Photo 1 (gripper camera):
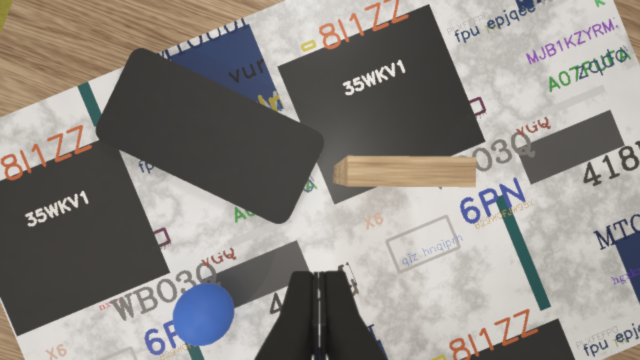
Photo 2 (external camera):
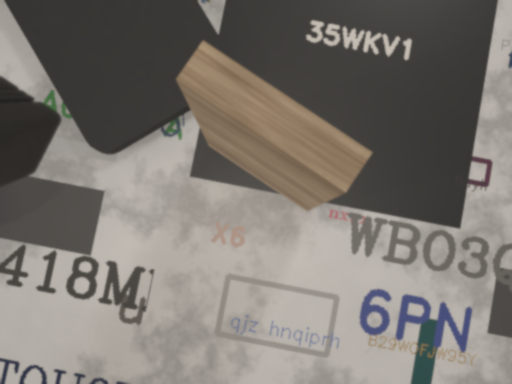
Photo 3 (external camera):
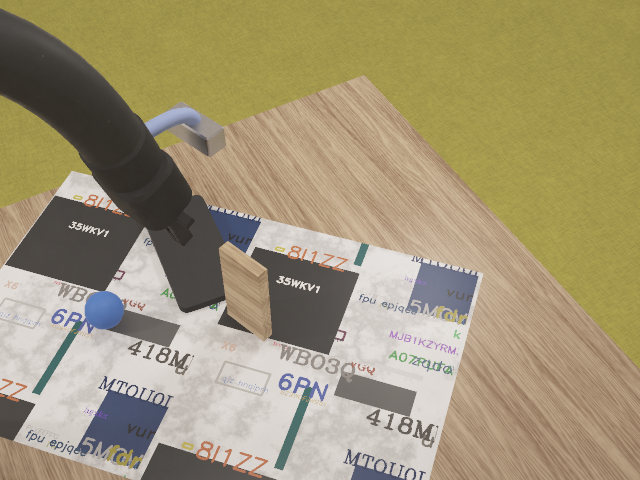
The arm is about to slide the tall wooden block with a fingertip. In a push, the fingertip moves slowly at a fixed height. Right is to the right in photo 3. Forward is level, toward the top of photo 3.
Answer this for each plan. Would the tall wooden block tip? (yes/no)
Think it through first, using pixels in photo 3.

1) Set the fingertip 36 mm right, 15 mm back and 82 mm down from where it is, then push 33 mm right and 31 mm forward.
Center of mass: (246, 292)
Path: (225, 298) to (258, 275)
The push is 71 mm up, and the edge of the base is 7 mm past the center of mass.
Tipping takes table friction over about 0.1, and most tables have more.
Answer: yes
